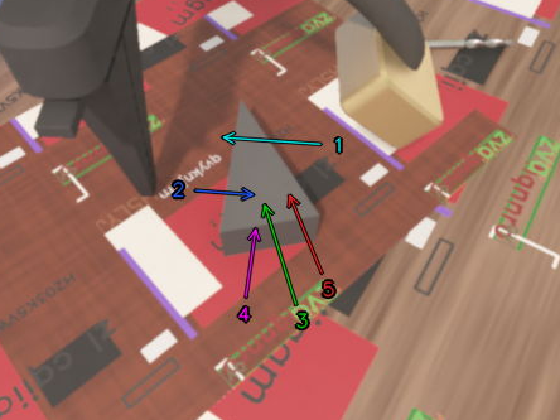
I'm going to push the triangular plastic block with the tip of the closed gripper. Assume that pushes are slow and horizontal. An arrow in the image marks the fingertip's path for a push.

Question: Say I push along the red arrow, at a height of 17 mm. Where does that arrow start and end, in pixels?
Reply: From (321, 273) to (289, 195)

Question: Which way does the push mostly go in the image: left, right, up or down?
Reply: up

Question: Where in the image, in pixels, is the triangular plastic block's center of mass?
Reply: (259, 191)

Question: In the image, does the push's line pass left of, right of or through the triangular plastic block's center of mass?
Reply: Right of it

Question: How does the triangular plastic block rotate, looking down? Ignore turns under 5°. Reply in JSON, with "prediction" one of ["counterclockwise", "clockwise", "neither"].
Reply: {"prediction": "counterclockwise"}
